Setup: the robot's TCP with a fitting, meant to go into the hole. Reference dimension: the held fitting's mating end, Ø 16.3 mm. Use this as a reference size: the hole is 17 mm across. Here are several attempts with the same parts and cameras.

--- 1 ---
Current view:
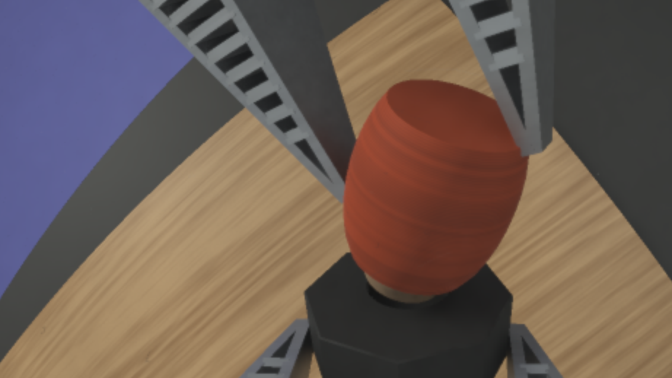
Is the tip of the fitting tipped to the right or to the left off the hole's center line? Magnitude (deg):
15 deg left
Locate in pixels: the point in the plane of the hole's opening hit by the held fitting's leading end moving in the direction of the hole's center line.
(403, 293)

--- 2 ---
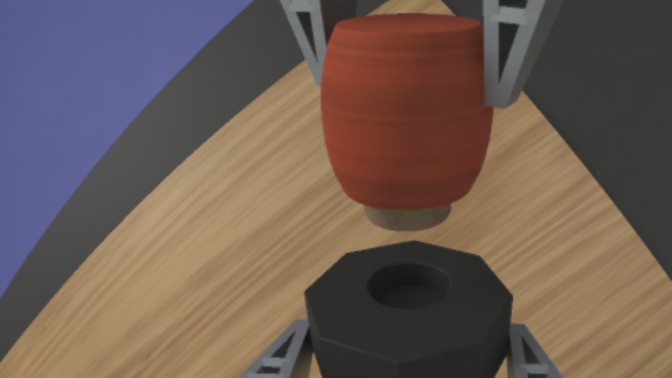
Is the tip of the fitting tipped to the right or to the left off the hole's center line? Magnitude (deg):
0 deg
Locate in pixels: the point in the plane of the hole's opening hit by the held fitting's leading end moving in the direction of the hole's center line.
(409, 283)

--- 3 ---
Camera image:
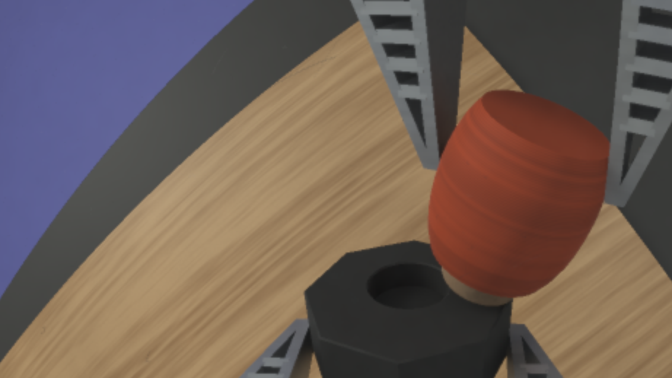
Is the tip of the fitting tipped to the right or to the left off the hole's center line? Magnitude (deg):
16 deg left
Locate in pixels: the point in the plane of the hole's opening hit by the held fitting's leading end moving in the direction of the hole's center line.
(478, 288)

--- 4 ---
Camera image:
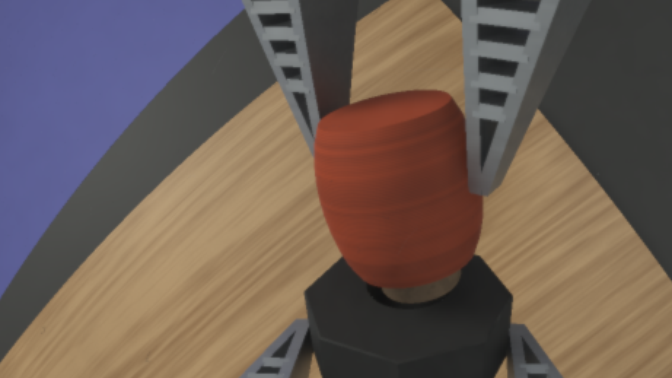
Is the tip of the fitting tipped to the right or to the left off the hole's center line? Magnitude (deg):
11 deg right
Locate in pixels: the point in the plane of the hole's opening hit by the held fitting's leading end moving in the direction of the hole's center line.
(421, 287)

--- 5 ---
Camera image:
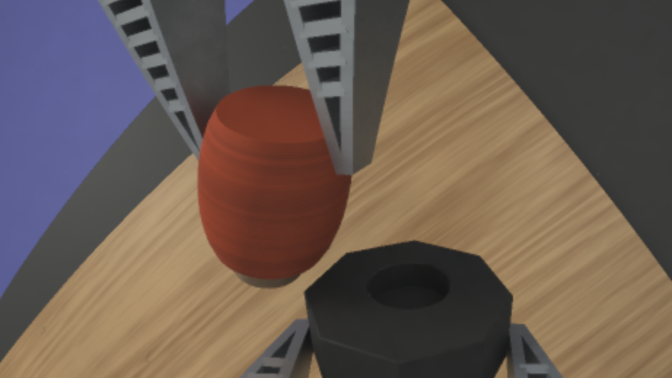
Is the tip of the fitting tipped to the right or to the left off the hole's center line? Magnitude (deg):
12 deg left
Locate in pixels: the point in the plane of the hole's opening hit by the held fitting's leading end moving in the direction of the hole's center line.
(269, 272)

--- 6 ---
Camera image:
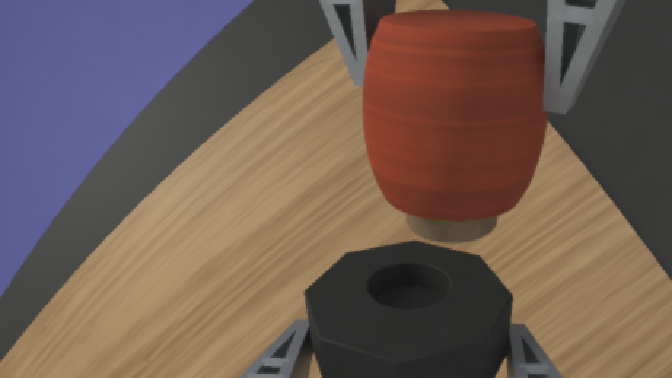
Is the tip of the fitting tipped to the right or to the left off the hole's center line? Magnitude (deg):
0 deg
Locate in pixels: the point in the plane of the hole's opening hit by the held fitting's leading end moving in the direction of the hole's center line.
(449, 303)

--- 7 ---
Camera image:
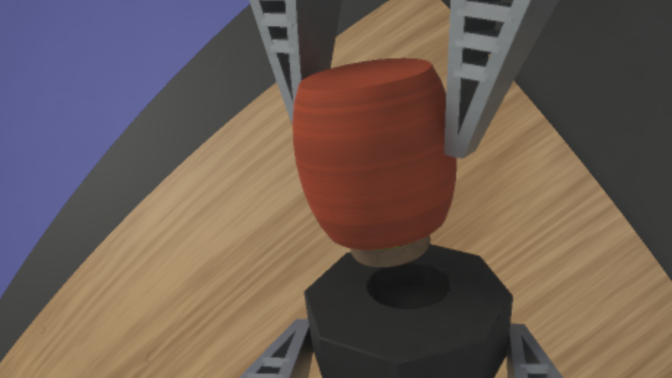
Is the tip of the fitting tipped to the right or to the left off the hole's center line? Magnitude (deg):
6 deg right
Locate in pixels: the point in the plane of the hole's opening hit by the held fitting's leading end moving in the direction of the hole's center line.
(392, 275)

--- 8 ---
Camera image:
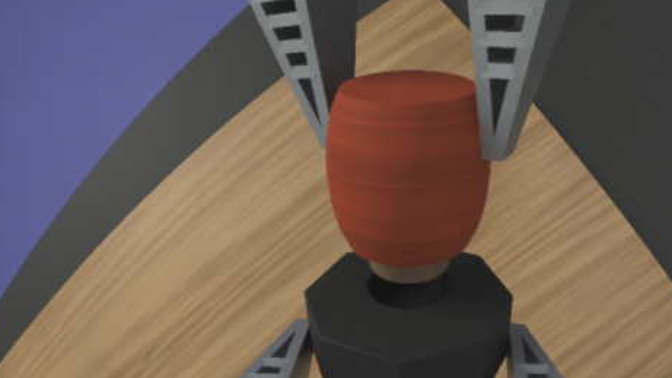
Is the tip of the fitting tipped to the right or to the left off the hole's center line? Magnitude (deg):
0 deg
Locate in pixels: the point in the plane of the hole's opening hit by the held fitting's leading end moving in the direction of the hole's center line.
(410, 283)
